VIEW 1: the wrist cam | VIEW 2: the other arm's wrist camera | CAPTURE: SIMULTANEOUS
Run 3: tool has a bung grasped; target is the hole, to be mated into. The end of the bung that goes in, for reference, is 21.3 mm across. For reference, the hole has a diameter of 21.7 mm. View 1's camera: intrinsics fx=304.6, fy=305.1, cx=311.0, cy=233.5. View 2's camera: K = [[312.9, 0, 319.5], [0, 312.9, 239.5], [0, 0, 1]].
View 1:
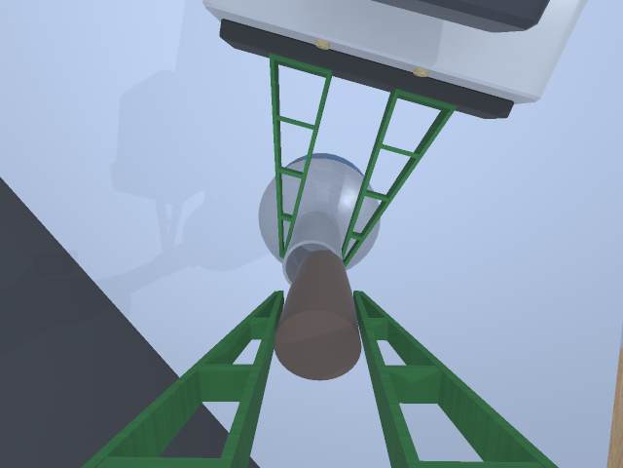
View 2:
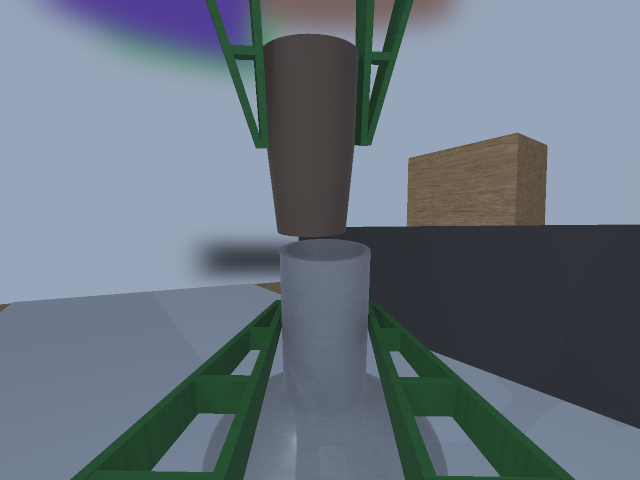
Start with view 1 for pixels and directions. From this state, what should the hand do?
Shift the bung 4 mm to the left and 2 mm further from the camera. Then push it straight in.
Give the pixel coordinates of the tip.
(322, 270)
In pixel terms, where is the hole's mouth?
(312, 268)
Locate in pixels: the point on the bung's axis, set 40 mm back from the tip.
(317, 343)
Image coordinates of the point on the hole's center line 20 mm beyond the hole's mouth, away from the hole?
(308, 294)
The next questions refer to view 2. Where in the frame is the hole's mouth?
(325, 248)
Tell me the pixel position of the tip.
(311, 230)
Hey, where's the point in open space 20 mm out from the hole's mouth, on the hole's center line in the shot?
(325, 172)
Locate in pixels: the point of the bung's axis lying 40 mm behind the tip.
(309, 61)
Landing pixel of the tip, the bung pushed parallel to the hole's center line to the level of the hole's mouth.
(311, 251)
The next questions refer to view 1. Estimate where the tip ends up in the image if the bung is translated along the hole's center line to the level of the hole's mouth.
(322, 264)
